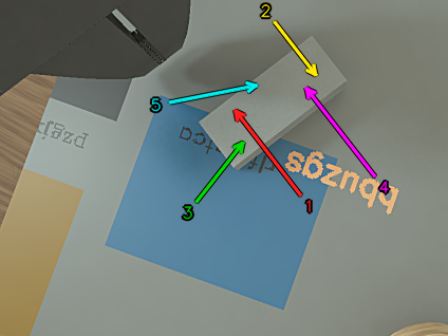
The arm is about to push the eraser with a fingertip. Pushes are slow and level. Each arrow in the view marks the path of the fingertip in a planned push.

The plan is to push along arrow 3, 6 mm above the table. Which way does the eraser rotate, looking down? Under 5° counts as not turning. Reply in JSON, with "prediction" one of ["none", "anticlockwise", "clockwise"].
{"prediction": "none"}
